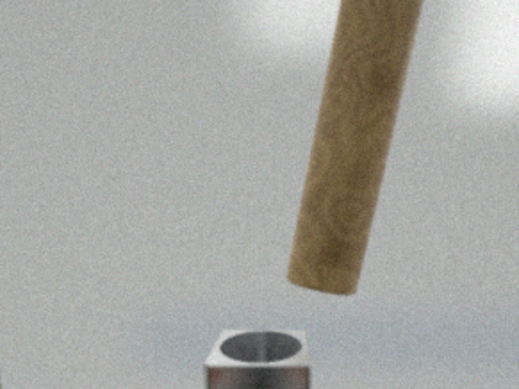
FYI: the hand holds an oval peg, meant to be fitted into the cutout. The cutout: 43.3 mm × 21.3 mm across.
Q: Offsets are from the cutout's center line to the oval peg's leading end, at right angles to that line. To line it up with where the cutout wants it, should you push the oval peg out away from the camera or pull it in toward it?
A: Pull in
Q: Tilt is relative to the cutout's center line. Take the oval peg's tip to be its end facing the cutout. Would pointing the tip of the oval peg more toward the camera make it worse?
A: Yes
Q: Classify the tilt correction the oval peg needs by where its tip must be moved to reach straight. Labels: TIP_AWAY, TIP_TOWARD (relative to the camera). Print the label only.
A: TIP_AWAY
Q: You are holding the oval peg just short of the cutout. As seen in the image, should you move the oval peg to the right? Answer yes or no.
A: No
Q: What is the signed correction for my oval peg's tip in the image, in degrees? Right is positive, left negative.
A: 11°
